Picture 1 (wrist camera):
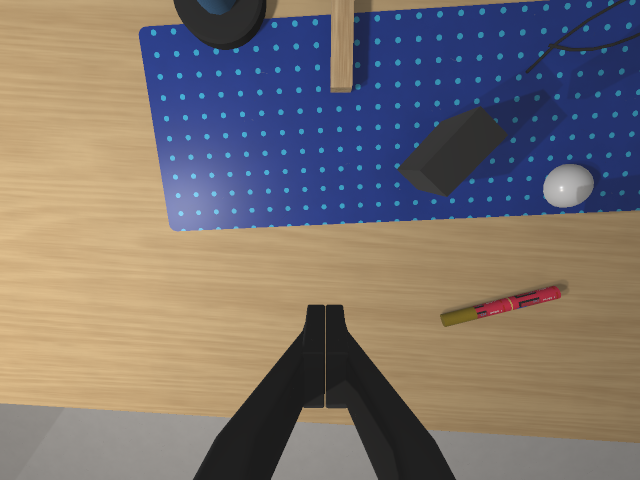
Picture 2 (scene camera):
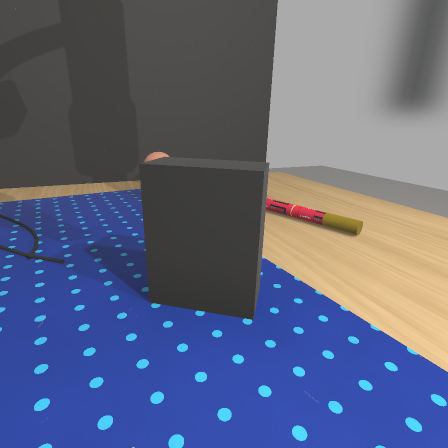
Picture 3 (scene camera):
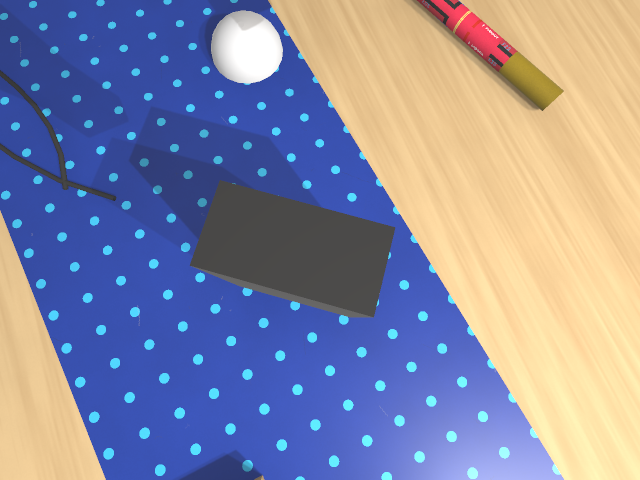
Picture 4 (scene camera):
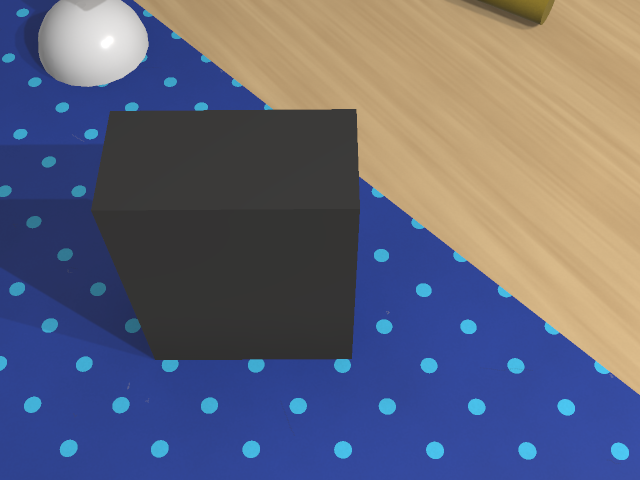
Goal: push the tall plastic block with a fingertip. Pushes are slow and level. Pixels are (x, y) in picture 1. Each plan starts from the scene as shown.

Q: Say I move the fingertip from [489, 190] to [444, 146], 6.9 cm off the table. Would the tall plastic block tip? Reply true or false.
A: true

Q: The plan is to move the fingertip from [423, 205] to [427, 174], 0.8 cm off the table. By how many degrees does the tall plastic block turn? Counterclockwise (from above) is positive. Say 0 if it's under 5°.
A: -10
